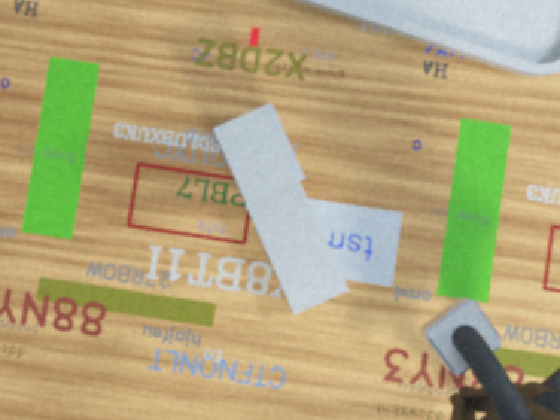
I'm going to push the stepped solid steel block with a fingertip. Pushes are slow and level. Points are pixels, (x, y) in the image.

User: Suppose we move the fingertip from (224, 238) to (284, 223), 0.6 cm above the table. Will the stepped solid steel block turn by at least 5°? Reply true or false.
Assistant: true
